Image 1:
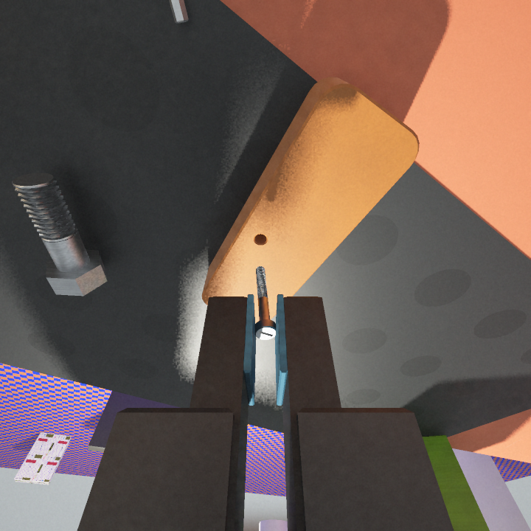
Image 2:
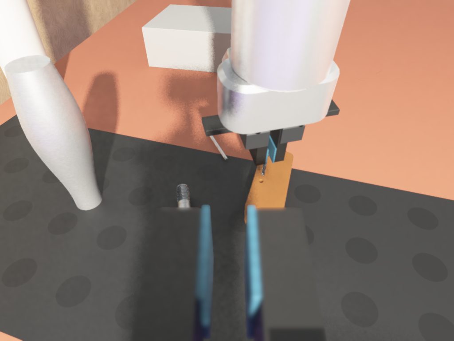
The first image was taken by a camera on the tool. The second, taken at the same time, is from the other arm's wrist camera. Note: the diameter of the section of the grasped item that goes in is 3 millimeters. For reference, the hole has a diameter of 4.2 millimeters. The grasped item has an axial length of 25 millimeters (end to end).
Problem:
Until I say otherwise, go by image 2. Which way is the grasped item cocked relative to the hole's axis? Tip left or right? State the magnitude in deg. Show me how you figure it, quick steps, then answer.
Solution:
Tip at (263, 174)
10 mm back along its center line: (264, 166)
If it were straight, that would be at (263, 166)
The difference has a component of 0.7 px right
At about 1.1 px/mm, that's 0.7 / 1.1 = 0.6 mm
Its back end leans asin(0.6 / 10) = 3° that way, so its tip points left
So: 3° left
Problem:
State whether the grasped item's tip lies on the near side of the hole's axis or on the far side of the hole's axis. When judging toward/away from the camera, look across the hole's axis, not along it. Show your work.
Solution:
Image 2: tip at (263, 174), hole at (261, 180)
Image 1: tip at (260, 269), hole at (260, 239)
Let g be the gap along the axis, d the offset away from image 2's camera, and s the offset to the right in image 2
s ≈ 1.4 mm
In image 2 it looks 6.1 mm out along the axis: 0.72 g + 0.69 d = 6.1
In image 1 it looks 9.7 mm out along the axis: 0.56 g - 0.78 d + 0.28 s = 9.7
Solving: g = 11.8 mm, d = -3.5 mm
So: near side
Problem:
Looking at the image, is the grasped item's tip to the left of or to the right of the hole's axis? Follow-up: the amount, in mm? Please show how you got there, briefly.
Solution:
Tip at (263, 174), hole at (261, 180)
Gap along the axis ≈ 11.8 mm
Pushed straight in, it lands at (262, 183)
Its miss has a component of 1.4 px right
Scale that way ≈ 1.05 px/mm
Offset = 1.4 / 1.05 = 1.3 mm
So: 1.3 mm right
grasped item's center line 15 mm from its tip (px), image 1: (263, 303)
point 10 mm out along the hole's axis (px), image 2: (261, 173)
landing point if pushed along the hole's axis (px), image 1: (260, 248)
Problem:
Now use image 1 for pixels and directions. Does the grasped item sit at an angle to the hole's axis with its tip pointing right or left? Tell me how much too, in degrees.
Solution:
4° left
